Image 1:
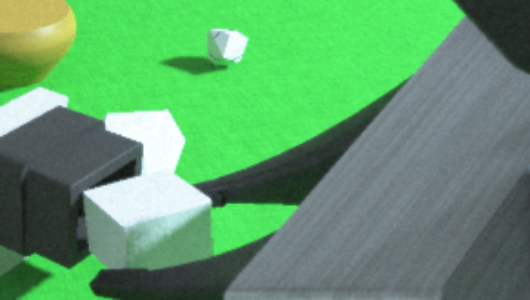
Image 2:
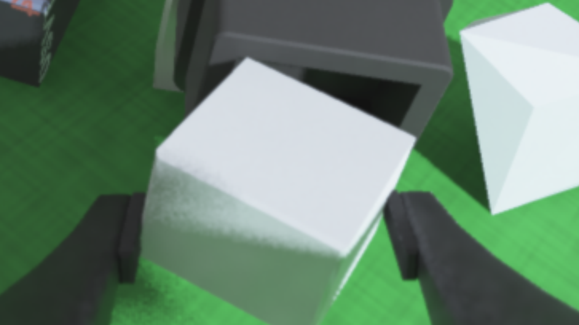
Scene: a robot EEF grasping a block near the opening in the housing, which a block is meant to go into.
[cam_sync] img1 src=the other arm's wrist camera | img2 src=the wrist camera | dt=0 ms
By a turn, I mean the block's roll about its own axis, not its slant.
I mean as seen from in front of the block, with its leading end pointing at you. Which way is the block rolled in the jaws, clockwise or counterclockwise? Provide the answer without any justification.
Counterclockwise
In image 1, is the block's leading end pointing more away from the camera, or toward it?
Away
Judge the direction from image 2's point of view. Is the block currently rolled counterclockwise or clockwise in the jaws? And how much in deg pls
Clockwise, 14 degrees
